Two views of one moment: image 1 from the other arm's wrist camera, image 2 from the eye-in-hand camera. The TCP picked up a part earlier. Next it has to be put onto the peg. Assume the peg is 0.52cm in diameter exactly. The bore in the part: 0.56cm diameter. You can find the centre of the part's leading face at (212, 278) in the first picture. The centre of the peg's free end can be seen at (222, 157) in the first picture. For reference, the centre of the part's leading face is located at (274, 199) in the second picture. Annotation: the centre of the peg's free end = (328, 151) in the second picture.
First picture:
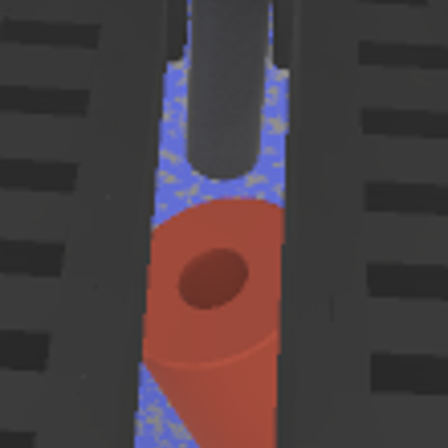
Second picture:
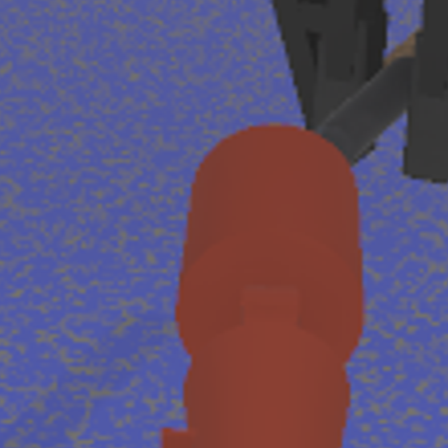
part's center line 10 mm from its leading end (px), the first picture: (253, 349)
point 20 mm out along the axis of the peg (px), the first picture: (212, 322)
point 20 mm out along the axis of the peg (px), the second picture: (252, 222)
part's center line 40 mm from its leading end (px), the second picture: (266, 411)
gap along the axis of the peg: 14.2 mm
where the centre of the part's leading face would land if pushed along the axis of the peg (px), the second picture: (327, 150)
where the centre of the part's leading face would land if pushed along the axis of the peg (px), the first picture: (220, 157)

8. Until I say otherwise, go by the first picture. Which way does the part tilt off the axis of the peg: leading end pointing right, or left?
left

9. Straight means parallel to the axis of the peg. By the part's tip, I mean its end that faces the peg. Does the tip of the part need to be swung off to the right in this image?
Yes.
